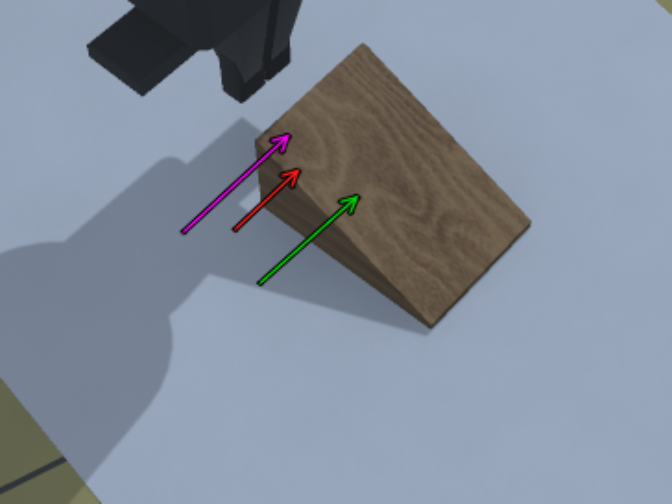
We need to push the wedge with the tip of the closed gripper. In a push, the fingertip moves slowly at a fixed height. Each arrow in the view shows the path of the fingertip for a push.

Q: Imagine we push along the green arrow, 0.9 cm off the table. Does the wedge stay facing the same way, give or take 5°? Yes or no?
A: Yes
